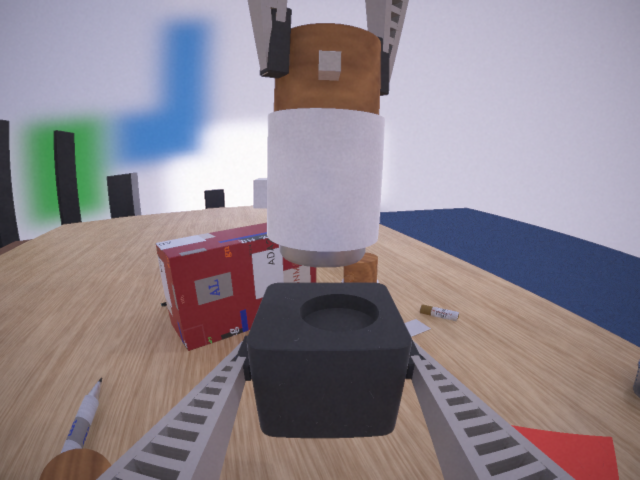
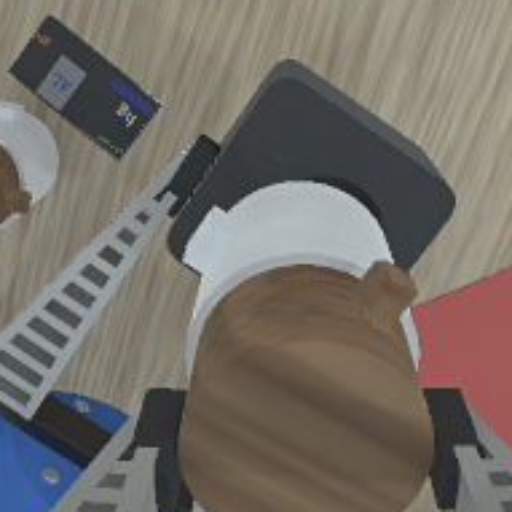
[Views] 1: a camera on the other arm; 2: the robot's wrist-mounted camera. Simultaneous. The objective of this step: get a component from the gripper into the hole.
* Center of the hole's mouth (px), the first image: (339, 310)
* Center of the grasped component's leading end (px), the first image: (322, 252)
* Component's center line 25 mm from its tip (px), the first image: (324, 180)
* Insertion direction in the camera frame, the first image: [0.00, 0.97, 0.26]
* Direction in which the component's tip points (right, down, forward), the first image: [-0.03, 0.96, 0.28]
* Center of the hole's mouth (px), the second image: (322, 236)
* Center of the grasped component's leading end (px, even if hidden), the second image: (298, 257)
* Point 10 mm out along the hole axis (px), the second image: (323, 250)
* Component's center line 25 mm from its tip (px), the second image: (300, 307)
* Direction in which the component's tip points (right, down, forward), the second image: [0.00, -0.22, 0.97]
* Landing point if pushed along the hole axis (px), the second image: (297, 225)
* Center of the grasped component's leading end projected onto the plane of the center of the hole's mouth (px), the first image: (321, 312)

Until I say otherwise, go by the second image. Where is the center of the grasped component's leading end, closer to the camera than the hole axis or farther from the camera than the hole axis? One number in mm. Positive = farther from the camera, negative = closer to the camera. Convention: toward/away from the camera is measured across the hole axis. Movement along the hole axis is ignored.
-3.3

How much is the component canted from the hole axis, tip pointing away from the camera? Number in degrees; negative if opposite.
-2

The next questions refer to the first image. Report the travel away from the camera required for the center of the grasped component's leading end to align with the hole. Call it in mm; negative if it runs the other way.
1.3

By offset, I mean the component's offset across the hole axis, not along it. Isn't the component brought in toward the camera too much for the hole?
Yes
